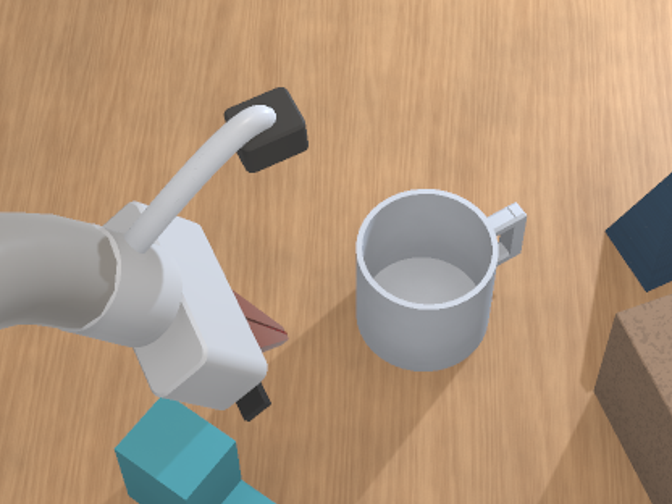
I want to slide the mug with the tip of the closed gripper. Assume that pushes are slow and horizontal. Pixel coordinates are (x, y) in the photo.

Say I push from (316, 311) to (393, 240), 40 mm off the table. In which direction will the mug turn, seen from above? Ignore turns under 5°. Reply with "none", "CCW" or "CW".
CW
